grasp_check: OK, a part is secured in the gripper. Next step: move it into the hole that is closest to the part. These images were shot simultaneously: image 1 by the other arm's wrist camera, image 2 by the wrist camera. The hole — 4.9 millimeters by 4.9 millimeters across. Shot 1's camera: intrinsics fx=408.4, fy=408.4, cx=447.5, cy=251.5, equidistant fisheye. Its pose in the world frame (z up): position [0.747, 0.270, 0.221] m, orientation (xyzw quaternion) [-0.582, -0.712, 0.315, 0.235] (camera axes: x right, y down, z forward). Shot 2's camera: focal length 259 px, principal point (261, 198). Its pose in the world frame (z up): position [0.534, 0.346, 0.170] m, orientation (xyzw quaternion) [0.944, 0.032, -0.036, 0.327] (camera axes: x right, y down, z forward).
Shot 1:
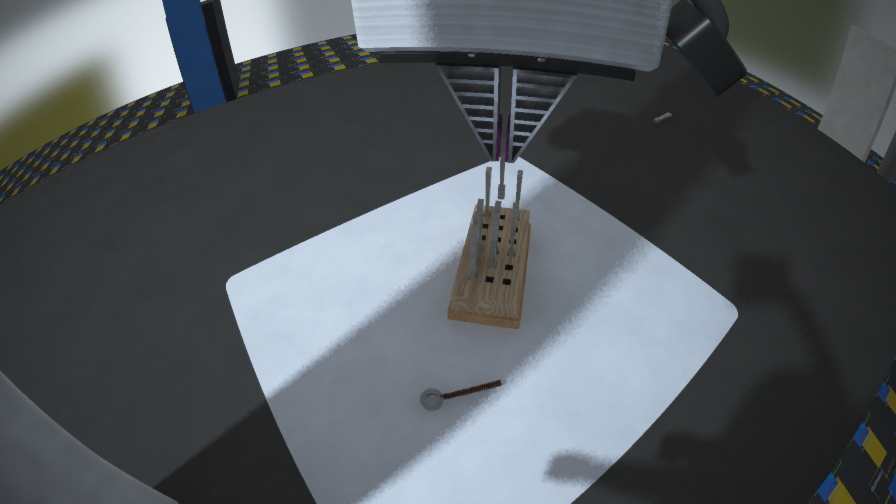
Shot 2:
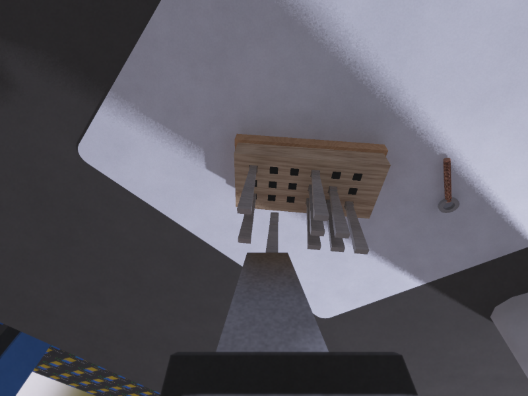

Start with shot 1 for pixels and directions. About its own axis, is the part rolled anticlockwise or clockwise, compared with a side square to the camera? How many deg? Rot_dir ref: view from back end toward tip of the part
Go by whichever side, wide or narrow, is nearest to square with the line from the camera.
Can't tell exactly from this view: probably between 22° clockwise and 35° anticlockwise. I'd look again from closer, or from another side.
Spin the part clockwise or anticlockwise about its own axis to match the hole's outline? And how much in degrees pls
Can't tell exactly from this view: somewhere between 14° clockwise and 23° anticlockwise. I'd look again from closer, or from another side.
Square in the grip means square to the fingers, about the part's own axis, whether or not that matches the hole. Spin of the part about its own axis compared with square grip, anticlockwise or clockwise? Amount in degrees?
Can't tell exactly from this view: somewhere between 9° clockwise and 29° anticlockwise. A closer look or another angle would help.
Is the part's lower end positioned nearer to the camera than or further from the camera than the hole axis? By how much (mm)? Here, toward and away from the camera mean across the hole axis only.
2.6 mm nearer
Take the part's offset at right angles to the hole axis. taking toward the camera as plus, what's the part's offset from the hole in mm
+2.6 mm
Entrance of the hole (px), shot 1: (499, 227)
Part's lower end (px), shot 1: (501, 197)
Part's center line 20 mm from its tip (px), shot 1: (502, 171)
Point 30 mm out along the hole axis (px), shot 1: (501, 192)
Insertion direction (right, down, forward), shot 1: [0.03, 0.72, 0.69]
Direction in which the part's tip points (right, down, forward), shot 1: [0.04, 0.72, 0.69]
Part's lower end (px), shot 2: (274, 214)
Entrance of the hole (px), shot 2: (272, 184)
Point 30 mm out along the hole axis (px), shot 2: (269, 217)
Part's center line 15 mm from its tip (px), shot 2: (273, 235)
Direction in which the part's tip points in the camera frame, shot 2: [0.09, -0.62, 0.78]
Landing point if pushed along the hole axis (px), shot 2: (276, 185)
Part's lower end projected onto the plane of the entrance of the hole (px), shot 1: (499, 230)
